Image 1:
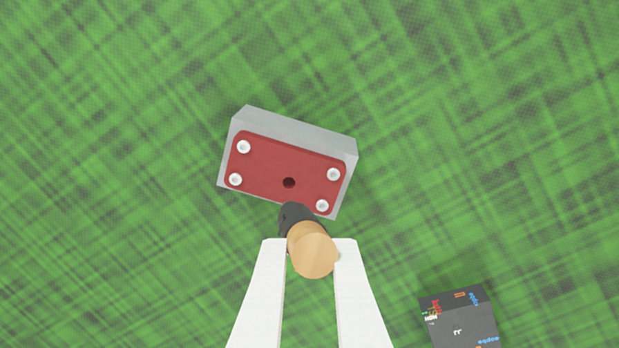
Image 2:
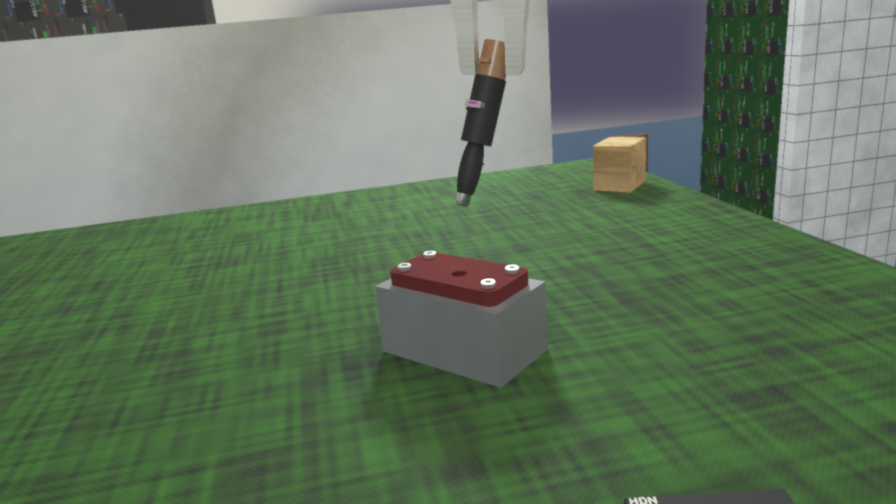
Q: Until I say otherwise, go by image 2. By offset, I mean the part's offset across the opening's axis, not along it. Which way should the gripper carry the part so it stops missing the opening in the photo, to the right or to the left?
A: It should carry it to the left.

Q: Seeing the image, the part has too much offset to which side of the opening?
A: The right

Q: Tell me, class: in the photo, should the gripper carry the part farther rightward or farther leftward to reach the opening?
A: It should carry it farther leftward.

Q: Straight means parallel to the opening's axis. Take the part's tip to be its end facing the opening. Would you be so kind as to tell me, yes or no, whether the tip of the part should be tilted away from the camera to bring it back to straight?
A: Yes

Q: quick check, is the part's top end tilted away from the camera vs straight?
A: yes

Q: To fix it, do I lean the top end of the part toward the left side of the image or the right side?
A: Left side
